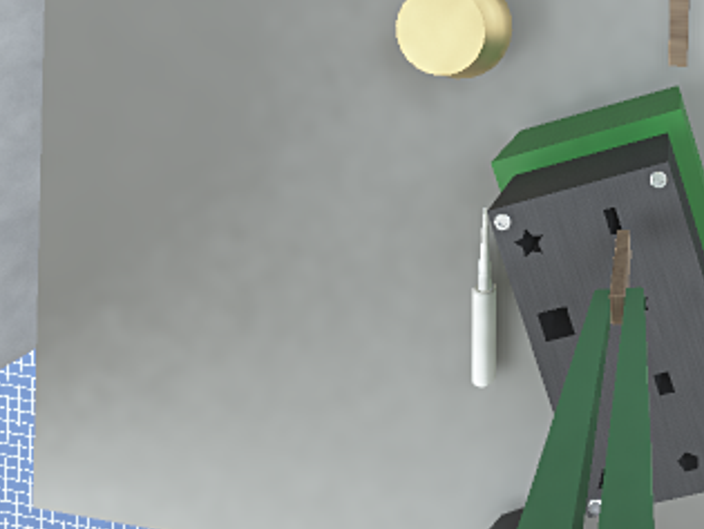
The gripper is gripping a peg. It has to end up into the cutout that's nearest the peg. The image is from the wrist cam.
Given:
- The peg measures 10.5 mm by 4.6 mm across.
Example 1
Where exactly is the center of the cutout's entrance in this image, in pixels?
(613, 221)
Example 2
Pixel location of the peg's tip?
(624, 242)
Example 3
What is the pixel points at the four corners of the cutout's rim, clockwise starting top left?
(602, 210), (615, 206), (623, 232), (611, 235)
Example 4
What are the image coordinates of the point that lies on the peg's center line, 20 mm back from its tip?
(621, 274)
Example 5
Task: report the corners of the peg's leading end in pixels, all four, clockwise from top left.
(618, 230), (628, 230), (629, 253), (620, 253)
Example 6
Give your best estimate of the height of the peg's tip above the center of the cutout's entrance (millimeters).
8
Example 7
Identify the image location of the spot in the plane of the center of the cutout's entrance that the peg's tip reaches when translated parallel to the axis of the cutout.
(625, 231)
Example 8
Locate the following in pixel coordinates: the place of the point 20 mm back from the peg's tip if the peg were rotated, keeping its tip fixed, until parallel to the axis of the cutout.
(619, 270)
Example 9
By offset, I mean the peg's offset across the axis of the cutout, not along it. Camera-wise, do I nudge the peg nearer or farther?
nearer
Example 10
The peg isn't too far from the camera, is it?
Yes, it is.
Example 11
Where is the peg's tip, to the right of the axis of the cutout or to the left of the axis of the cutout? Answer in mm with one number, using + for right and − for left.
6
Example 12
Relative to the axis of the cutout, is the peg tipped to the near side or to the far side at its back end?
Far side
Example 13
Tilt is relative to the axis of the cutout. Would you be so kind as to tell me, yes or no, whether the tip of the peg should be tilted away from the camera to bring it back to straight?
Yes
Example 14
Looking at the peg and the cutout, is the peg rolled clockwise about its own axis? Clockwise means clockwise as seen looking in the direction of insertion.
Yes
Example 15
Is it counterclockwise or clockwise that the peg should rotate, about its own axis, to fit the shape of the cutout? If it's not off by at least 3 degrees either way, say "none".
Counterclockwise
